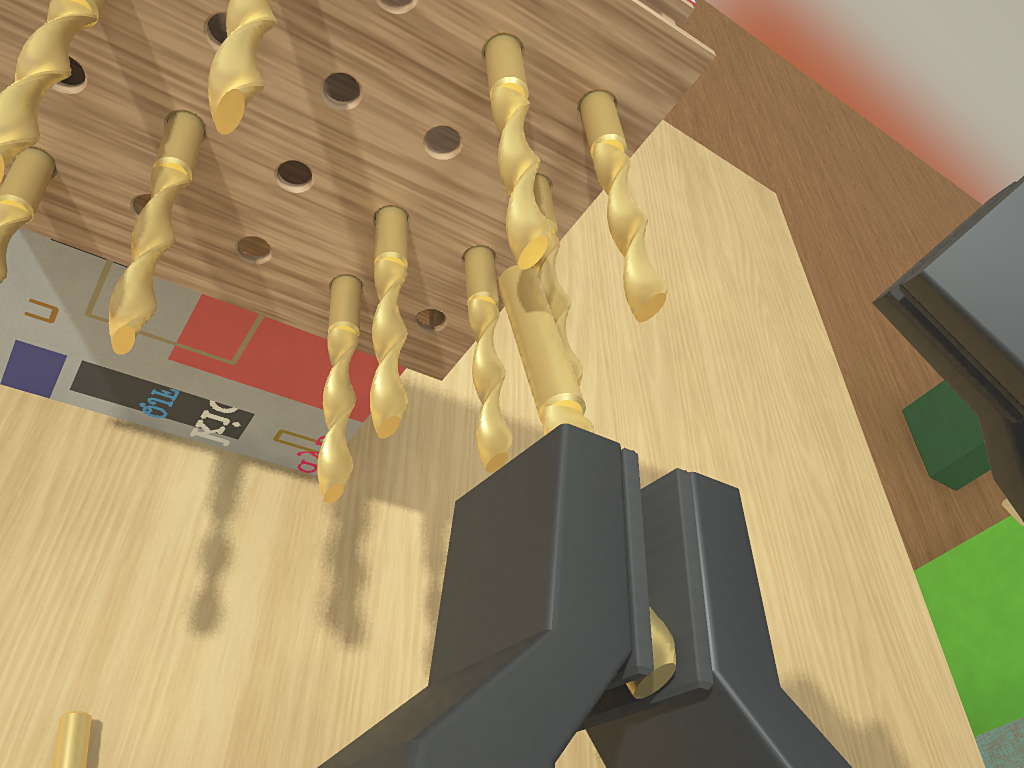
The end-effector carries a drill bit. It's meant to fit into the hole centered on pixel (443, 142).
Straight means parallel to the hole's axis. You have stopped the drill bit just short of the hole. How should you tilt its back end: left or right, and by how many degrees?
Left, 6.3°
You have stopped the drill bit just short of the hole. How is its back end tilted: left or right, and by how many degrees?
Right, 6.3°
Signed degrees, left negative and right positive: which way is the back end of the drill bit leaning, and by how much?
+6.3°
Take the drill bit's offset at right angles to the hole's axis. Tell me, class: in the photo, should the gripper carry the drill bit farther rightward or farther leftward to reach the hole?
It should carry it farther leftward.
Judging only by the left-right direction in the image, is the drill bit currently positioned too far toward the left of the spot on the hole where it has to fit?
No
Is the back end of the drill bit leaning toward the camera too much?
Yes
